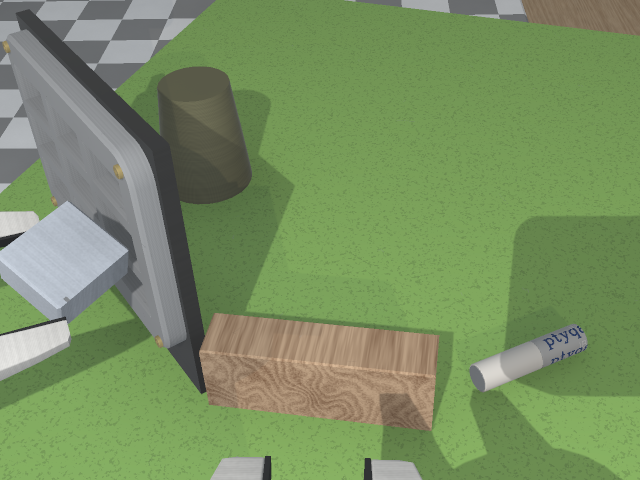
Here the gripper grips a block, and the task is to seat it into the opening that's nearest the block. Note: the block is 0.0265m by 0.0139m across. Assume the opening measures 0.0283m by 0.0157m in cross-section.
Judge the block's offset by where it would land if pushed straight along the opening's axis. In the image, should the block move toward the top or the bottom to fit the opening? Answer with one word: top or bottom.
bottom

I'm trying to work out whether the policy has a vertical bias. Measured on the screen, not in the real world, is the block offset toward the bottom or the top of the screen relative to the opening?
Top

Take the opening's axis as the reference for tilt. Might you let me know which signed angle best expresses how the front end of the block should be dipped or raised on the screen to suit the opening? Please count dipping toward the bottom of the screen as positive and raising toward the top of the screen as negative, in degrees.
+15.4°

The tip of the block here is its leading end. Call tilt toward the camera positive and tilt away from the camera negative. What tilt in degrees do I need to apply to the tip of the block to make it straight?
+12.2°

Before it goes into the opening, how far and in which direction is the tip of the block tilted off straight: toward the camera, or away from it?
12.2° away from the camera

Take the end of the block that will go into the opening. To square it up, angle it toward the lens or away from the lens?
Toward the lens

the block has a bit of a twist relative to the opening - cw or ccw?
cw
